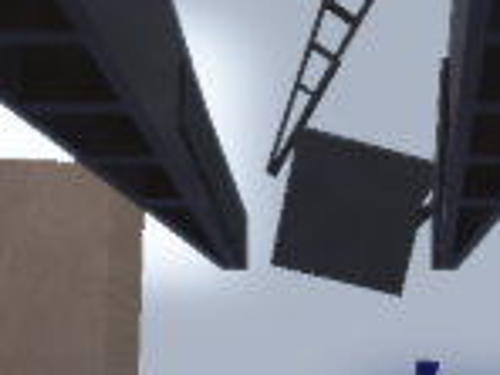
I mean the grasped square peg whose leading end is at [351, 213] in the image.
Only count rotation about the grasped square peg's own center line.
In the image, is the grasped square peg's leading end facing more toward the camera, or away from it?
Toward

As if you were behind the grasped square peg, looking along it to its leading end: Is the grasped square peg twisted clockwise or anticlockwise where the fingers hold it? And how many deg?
Clockwise, 18°

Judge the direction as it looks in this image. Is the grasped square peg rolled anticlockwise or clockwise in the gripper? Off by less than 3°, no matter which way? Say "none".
Anticlockwise
